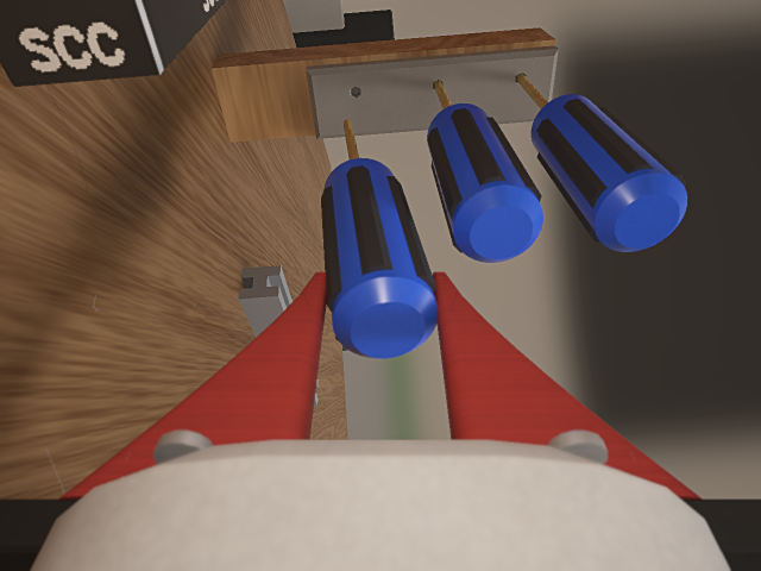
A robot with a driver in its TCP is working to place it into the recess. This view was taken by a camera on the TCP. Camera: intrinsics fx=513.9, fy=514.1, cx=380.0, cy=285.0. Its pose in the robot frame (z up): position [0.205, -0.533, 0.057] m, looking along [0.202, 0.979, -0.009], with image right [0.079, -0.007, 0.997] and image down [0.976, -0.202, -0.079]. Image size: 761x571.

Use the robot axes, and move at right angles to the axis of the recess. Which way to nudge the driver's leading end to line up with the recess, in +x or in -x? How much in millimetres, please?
-x, 3.1 mm
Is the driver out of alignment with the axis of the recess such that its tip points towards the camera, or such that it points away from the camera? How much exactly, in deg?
away, 1°
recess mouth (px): x=355, y=92
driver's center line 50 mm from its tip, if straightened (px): x=345, y=191
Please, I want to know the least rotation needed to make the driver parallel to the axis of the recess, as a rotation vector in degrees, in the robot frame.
[4, 2, 0]
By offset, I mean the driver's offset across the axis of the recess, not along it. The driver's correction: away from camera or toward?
Toward the camera.
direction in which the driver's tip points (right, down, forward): [-0.12, -0.60, 0.79]
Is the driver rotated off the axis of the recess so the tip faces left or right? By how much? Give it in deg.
left, 4°
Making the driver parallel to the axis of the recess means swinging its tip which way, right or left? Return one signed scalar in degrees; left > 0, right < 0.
-4
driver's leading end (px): x=347, y=123
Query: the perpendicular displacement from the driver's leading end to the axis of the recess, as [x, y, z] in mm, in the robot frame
[-3.1, -1.5, 3.2]
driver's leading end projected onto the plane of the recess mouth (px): x=347, y=102
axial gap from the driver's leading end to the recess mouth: 21.2 mm
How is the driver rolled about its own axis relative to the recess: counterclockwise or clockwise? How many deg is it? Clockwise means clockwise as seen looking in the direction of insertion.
Unclear from this view: somewhere between 16° clockwise and 18° counterclockwise. A closer look or another angle would help.
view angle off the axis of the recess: 17°
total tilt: 5°
